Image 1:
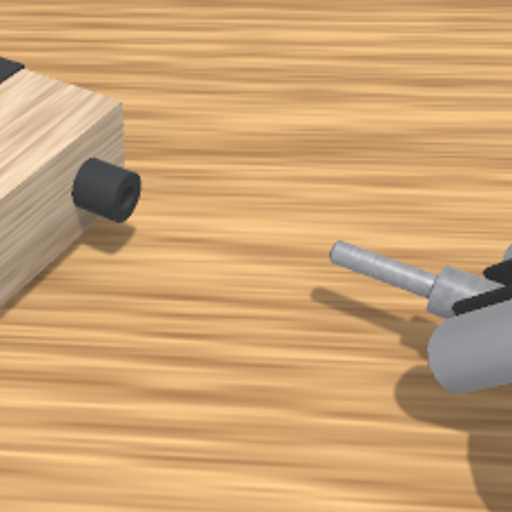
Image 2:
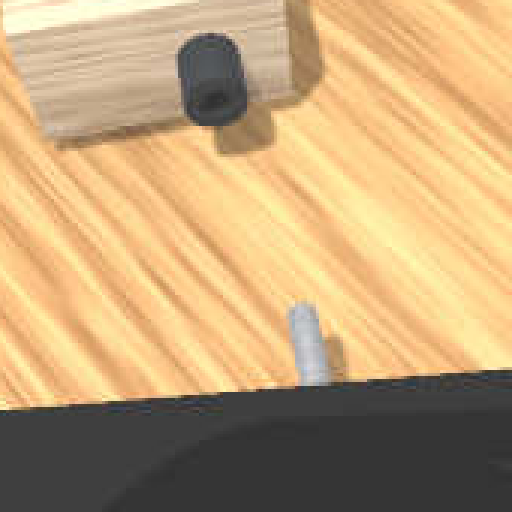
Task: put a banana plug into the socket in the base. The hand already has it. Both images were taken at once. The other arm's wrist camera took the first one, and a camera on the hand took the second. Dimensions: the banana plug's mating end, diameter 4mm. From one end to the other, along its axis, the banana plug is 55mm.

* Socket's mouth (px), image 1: (126, 197)
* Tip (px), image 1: (332, 250)
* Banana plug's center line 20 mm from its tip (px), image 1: (449, 293)
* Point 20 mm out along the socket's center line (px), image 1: (224, 234)
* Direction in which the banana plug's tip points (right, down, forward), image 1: [-0.82, -0.38, 0.43]
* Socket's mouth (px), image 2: (216, 104)
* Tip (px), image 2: (301, 309)
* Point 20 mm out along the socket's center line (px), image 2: (236, 212)
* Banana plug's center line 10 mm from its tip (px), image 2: (313, 373)
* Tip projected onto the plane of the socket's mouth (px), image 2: (257, 97)
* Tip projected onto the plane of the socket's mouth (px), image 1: (144, 181)
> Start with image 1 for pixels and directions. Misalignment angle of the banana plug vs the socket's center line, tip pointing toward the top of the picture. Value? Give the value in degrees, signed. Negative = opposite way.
0
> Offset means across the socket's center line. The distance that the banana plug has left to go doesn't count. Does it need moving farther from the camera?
No.
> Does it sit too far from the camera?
Yes.
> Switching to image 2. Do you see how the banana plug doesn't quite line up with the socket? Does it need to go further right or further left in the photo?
It needs to go further left.
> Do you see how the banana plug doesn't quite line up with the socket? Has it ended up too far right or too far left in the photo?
It's ended up too far right.
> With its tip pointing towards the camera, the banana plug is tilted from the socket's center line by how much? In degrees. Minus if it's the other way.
0
